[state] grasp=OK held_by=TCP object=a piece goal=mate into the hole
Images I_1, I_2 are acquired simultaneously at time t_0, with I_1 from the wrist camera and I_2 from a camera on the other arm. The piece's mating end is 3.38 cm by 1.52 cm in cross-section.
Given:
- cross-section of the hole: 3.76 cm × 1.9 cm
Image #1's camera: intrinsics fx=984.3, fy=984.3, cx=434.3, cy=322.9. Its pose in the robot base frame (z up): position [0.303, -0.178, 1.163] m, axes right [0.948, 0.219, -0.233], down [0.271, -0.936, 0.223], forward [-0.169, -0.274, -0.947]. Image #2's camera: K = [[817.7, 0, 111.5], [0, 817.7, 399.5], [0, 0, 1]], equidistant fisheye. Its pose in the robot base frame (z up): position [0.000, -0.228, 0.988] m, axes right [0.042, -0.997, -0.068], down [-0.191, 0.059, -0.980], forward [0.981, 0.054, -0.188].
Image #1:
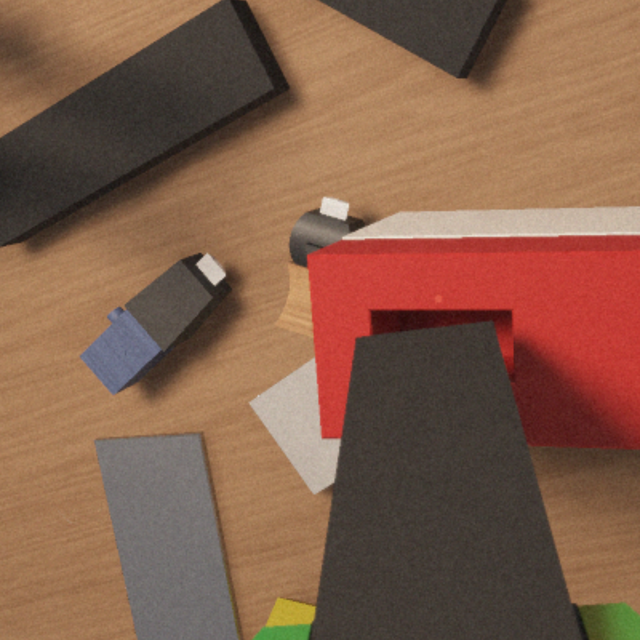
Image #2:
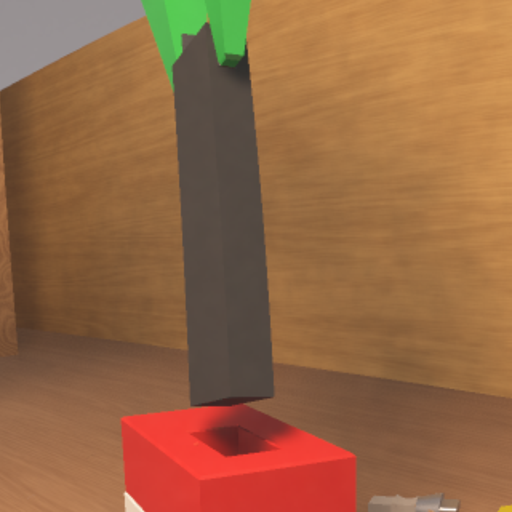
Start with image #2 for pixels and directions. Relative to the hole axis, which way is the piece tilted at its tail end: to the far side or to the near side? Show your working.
If it were straight, the piece would be seen about 79° from end-on
It's seen about 94° from end-on
Its tail end leans 94 - 79 = 15° to the far side, so its leading end points to the near side
=> far side
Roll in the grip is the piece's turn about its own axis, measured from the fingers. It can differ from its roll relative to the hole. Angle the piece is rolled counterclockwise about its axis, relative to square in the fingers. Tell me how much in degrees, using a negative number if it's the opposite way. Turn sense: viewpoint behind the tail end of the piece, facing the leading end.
3
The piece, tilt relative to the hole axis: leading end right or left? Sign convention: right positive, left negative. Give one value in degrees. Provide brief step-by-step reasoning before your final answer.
Leading end at (230, 402)
50 mm back along its center line: (222, 254)
If it were straight, that would be at (222, 249)
The difference has a component of 0.6 px left
At about 3.04 px/mm, that's 0.6 / 3.04 = 0.2 mm
Its tail end leans asin(0.2 / 50) = 0° that way
=> 0
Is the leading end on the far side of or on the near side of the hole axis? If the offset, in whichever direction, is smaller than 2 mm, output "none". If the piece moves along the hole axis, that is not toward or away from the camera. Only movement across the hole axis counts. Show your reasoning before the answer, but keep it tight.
Image #2: leading end at (230, 402), hole at (232, 439)
Image #1: leading end at (428, 357), hole at (441, 346)
Let g be the gap along the axis, d the offset away from image #2's camera, and s the offset to the right in image #2
s ≈ -0.2 mm
In image #2 it looks 12.3 mm out along the axis: 0.97 g + 0.24 d = 12.3
In image #1 it looks -0.6 mm across the axis (right is positive): 0.92 d + 0.39 s = -0.6
Solving: g = 12.8 mm, d = -0.6 mm
=> none
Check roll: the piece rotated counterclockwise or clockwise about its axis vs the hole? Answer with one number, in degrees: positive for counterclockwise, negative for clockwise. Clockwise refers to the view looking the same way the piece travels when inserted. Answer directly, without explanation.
3
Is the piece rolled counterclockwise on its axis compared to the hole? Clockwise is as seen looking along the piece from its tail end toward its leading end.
yes
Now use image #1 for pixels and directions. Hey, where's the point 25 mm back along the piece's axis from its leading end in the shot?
(430, 395)
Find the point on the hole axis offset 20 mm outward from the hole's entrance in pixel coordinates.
(422, 366)
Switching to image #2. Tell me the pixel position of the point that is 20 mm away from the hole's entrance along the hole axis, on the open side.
(230, 380)
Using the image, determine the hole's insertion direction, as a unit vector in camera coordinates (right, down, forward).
[0.07, 0.98, 0.19]
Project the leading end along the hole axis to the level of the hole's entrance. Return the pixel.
(231, 440)
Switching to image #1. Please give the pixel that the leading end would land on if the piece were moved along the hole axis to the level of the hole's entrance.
(439, 344)
